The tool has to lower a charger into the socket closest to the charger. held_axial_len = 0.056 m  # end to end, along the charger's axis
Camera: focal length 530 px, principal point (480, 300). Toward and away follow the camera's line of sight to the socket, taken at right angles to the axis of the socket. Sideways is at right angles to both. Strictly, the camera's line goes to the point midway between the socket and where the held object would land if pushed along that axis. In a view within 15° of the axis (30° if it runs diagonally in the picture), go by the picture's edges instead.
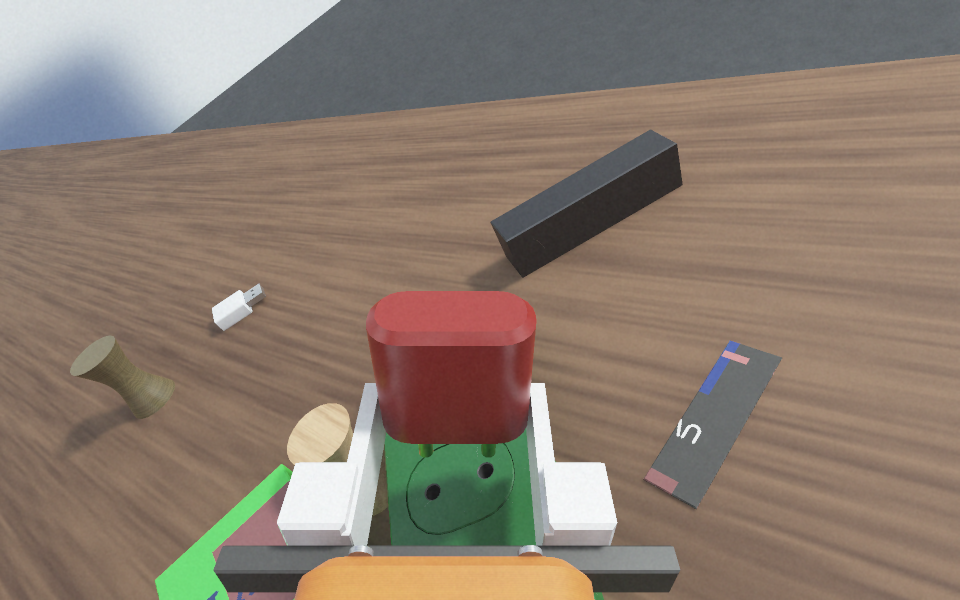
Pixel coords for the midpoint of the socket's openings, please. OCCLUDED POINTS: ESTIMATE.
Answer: (458, 481)
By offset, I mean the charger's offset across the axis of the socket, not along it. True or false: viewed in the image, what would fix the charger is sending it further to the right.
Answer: False
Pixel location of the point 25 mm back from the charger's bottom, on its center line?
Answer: (454, 397)
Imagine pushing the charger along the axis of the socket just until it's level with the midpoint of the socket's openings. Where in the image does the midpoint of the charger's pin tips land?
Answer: (475, 475)
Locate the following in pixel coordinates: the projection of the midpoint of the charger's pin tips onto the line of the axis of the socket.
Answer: (439, 459)
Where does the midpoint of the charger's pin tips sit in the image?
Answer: (457, 452)
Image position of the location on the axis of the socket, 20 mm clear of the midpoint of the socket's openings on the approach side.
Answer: (433, 452)
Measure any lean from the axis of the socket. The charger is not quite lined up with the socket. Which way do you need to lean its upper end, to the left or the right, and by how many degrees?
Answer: To the left, 21°
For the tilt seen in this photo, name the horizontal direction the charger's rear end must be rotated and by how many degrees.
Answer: Left, 21°
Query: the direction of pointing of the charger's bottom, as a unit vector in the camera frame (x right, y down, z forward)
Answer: [0.00, 0.79, 0.62]
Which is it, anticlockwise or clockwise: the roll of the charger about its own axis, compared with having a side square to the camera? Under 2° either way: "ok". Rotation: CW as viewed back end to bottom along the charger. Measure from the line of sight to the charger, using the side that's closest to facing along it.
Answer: Clockwise
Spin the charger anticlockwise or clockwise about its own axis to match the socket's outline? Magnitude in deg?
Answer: 11° anticlockwise
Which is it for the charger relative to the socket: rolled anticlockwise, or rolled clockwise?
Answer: Clockwise
